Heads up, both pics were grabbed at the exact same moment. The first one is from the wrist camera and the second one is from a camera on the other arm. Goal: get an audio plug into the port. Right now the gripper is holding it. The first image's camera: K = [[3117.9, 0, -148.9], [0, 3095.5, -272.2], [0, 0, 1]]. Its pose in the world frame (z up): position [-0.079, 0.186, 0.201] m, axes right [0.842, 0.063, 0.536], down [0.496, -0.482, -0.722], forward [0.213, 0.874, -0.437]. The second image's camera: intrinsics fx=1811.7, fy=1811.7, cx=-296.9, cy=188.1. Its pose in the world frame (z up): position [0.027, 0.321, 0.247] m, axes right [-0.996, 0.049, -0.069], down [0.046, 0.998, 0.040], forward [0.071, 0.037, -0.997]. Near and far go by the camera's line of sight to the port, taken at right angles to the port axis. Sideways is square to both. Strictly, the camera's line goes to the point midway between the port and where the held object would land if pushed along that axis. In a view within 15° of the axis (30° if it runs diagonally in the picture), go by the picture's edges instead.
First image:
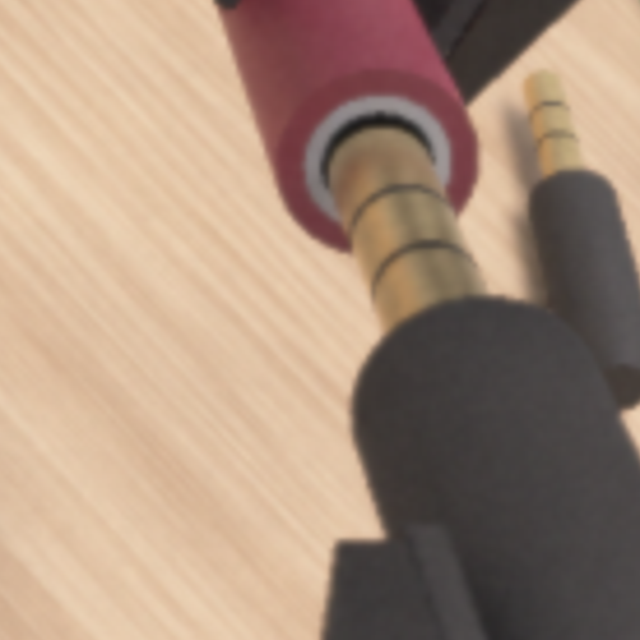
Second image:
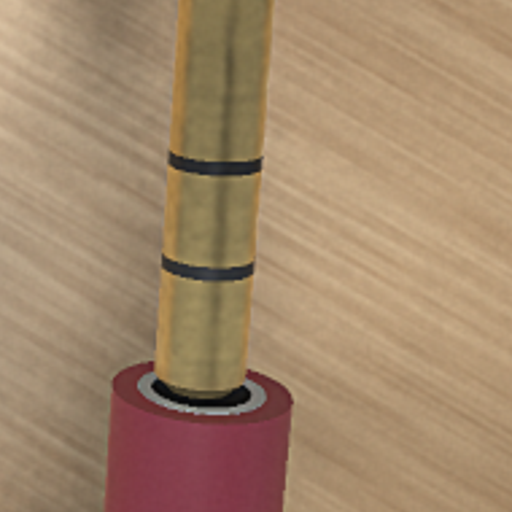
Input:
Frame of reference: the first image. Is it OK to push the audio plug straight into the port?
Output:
Yes. It's lined up and straight, so slide it straight in.
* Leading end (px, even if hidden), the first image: [377, 169]
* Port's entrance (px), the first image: [377, 163]
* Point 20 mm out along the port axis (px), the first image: [439, 311]
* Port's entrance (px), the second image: [201, 390]
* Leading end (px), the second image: [198, 387]
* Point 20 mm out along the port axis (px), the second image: [222, 119]
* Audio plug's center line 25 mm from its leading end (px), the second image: [223, 44]
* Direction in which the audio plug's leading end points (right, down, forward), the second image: [0.00, 0.97, 0.26]
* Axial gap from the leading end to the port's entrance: 0.2 mm
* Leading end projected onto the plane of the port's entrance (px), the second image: [198, 389]
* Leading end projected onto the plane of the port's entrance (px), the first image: [377, 168]
